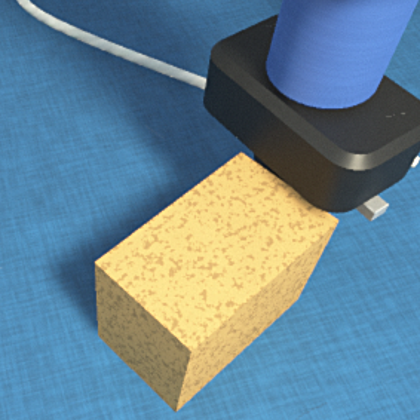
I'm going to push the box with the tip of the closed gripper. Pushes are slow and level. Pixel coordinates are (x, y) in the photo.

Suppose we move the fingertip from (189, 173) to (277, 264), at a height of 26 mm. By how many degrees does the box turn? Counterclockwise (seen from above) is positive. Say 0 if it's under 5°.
-50
